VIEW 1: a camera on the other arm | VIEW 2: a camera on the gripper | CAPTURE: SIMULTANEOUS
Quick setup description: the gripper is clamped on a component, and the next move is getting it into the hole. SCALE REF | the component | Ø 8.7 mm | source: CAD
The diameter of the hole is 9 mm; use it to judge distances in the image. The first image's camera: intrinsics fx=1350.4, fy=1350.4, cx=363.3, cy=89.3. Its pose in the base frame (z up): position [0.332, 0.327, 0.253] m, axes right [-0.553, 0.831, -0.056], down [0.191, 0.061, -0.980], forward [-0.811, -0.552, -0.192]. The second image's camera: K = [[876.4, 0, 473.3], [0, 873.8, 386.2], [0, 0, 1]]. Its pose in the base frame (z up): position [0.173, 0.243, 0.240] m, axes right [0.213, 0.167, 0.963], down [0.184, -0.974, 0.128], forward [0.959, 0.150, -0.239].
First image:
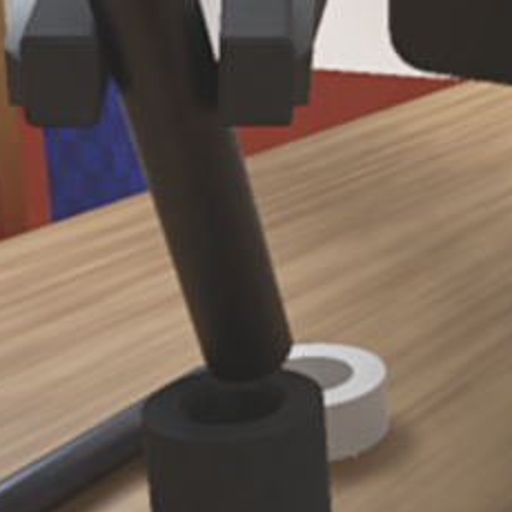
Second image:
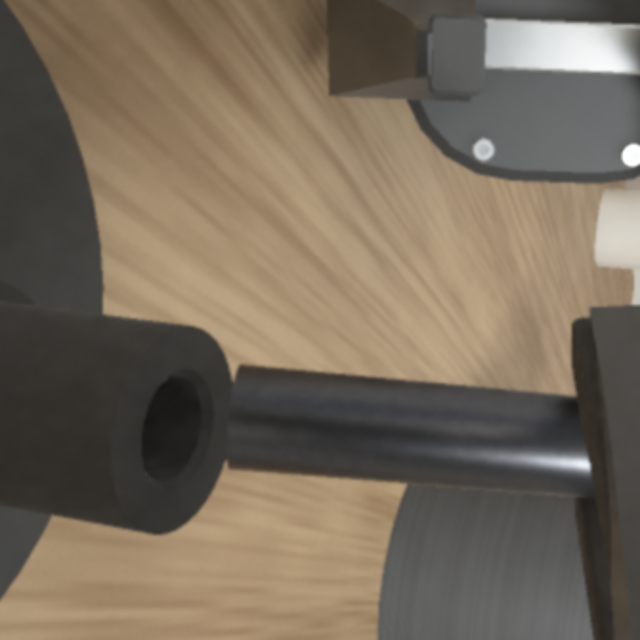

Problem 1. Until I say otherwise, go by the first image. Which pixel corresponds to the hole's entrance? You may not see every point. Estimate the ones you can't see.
(233, 401)

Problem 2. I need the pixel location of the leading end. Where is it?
(248, 350)

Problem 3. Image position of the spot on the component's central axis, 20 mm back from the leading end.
(199, 183)

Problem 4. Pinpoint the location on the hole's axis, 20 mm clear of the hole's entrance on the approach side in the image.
(217, 202)

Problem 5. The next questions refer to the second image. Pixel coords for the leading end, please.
(235, 416)

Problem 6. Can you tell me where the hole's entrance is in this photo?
(179, 430)

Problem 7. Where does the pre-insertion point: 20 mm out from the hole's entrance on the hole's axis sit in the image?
(404, 465)

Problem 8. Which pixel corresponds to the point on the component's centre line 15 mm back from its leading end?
(417, 432)

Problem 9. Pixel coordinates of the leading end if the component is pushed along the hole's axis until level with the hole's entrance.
(178, 408)

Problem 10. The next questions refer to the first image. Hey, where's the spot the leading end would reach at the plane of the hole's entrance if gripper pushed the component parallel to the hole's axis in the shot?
(252, 401)

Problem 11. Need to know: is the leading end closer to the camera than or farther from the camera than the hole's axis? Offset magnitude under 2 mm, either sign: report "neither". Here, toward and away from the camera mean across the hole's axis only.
neither

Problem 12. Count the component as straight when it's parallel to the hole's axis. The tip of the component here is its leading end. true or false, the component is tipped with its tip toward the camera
false

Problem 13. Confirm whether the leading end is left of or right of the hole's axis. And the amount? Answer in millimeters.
1.9 mm right

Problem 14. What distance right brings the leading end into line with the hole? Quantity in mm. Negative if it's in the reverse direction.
-1.9

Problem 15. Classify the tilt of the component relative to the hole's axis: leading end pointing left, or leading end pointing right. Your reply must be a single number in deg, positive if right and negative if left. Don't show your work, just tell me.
+9

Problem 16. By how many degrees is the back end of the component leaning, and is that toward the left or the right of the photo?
9°, toward the left.

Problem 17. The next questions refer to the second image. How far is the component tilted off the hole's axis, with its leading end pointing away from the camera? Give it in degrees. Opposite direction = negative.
-22
